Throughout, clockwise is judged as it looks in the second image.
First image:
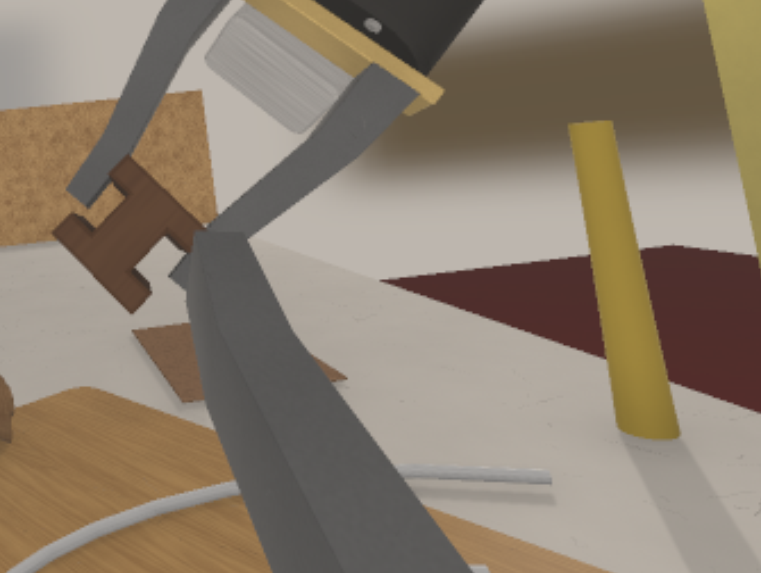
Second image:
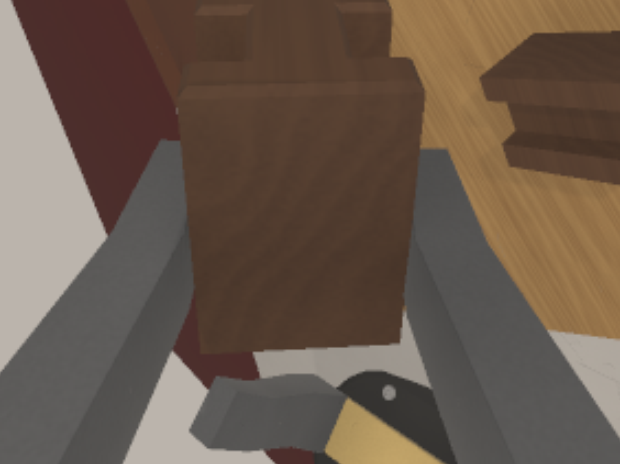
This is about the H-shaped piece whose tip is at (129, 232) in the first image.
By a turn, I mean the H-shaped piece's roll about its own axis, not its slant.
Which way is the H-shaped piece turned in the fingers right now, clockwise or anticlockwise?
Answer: anticlockwise

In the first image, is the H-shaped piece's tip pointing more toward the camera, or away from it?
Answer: toward
